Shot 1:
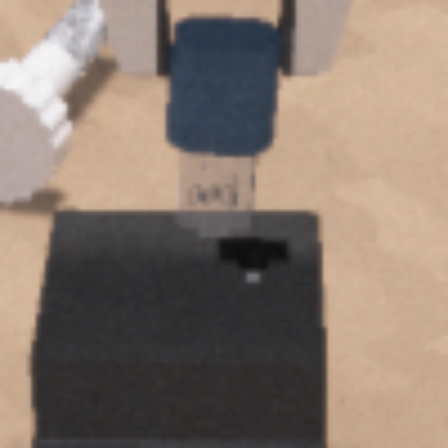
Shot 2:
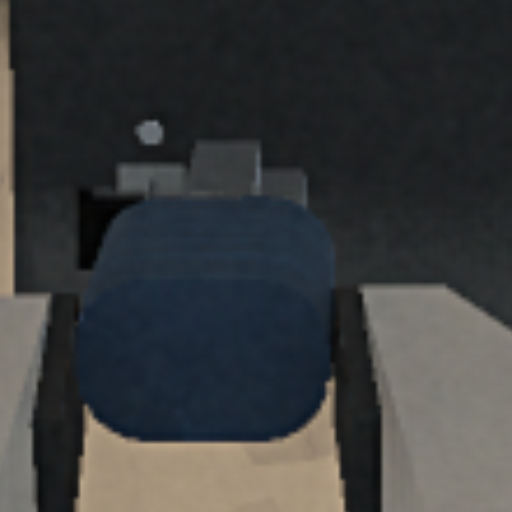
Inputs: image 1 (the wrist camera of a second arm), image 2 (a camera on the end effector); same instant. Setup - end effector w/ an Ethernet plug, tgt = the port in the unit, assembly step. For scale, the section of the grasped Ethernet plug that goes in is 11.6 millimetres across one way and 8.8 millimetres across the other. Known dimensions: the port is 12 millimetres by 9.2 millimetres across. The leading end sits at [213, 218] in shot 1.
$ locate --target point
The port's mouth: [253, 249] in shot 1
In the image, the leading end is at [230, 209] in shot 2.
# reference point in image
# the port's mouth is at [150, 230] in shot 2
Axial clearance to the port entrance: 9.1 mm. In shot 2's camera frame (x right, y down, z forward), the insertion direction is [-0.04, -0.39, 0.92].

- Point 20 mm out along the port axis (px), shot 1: [254, 143]
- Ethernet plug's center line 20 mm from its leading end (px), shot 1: [221, 109]
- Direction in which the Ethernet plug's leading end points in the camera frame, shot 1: [-0.06, 0.86, 0.50]
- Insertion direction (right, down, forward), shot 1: [0.00, 0.88, 0.47]
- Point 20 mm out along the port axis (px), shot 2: [144, 321]
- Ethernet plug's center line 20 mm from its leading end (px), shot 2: [214, 294]
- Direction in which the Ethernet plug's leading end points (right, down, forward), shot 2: [0.03, -0.36, 0.93]
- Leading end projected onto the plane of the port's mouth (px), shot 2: [228, 172]
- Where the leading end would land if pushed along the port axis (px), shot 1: [213, 266]
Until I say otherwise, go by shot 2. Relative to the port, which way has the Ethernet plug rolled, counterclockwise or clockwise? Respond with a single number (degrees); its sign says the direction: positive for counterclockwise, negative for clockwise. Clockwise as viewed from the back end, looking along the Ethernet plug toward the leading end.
2.4
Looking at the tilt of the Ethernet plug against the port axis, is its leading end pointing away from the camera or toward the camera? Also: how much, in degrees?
1.8 degrees away
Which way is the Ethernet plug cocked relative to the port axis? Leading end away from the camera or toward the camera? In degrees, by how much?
1.8 degrees away
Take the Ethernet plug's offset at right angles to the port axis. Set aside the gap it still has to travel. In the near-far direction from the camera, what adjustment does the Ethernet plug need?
Move it farther from the camera.
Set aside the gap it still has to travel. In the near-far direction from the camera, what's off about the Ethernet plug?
It's too near the camera.
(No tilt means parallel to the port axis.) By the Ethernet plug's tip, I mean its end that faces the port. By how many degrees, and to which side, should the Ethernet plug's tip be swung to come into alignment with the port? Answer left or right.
3.9 degrees, left
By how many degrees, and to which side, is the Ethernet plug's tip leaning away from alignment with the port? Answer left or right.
3.9 degrees, right
